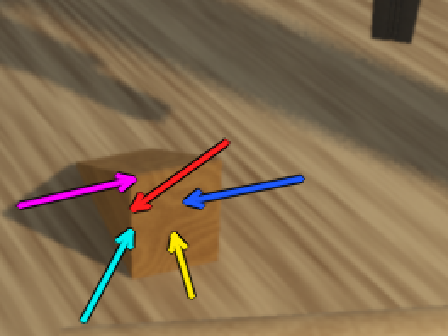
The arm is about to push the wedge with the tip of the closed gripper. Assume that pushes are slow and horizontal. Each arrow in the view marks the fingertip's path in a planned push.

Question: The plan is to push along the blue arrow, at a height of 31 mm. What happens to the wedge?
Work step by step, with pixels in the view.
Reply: The push goes from (301, 178) to (186, 201).
In the view, it goes mostly left.
The center of mass is at (152, 195). Projected to the push's height, it's at (151, 164).
The push's line passes below the center of mass.
Pushing left, below the center of mass, turns it clockwise.
Answer: It slides, and turns clockwise by about 25° (seen from above).
